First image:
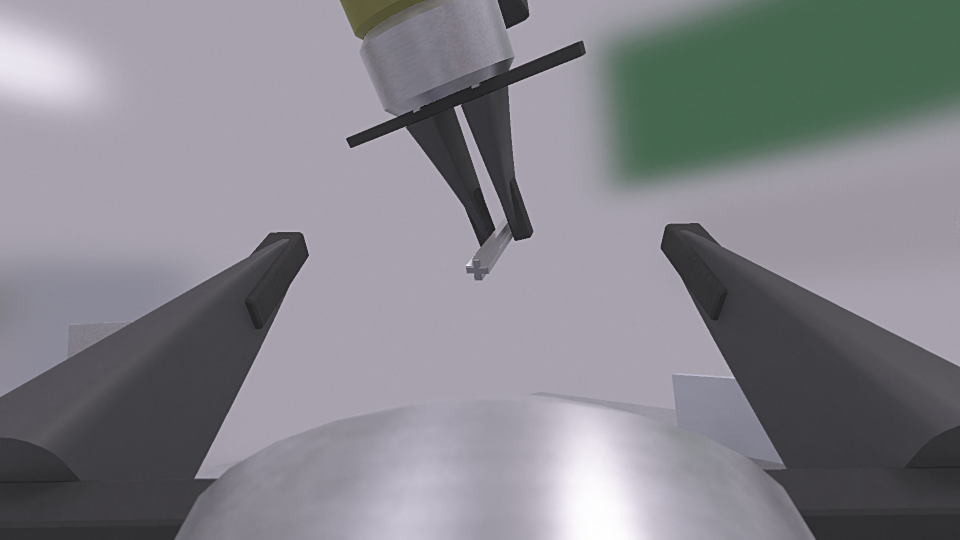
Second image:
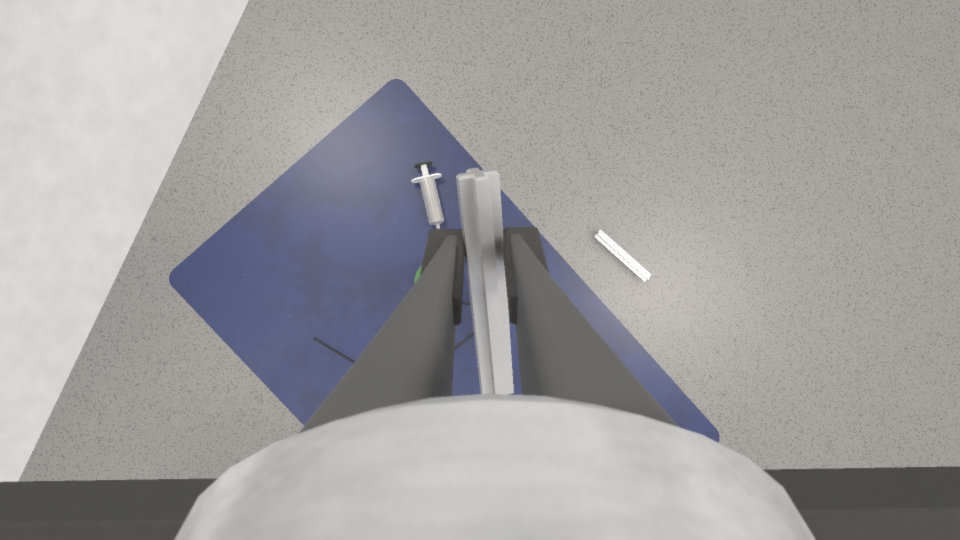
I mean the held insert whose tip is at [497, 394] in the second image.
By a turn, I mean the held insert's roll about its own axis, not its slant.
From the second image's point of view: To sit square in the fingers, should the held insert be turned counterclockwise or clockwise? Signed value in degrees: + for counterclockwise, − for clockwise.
-14.4
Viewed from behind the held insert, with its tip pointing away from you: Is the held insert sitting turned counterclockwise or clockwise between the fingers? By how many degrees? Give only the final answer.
Counterclockwise, 14.4 deg
